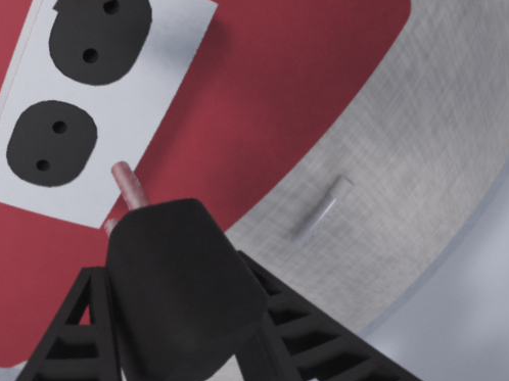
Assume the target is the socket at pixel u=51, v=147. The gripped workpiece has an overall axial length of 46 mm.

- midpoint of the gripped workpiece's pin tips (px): (115, 197)
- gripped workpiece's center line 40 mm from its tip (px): (186, 342)
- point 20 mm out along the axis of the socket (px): (50, 177)
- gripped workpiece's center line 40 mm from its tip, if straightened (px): (145, 345)
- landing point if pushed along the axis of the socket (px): (94, 101)
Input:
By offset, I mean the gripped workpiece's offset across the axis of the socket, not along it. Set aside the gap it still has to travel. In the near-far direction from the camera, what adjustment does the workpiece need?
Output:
Move it farther from the camera.
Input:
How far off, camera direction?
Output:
18.2 mm too close to the camera.
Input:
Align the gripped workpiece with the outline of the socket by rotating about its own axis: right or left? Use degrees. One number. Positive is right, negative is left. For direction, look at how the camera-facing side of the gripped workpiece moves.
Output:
21
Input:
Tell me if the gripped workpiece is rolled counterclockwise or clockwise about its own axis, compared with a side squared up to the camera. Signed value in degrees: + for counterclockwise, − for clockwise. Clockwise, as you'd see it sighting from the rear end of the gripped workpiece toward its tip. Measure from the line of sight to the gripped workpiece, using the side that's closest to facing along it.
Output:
-23
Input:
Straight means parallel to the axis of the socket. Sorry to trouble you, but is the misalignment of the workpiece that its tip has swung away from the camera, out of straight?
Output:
No
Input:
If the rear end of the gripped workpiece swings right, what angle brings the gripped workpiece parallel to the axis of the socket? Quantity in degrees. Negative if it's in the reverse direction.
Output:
-11
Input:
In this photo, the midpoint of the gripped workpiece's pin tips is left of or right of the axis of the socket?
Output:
right
